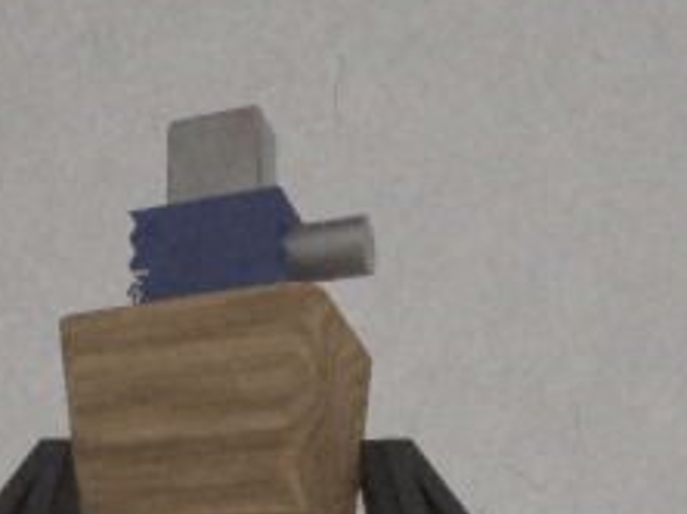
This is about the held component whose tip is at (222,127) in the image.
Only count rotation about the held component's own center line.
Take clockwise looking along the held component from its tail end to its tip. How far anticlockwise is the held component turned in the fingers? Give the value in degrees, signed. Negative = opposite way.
+20
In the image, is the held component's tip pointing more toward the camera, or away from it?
away
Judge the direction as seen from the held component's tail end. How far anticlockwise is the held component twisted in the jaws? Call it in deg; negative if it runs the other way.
+20
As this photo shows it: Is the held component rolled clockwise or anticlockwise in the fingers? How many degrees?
anticlockwise, 20°
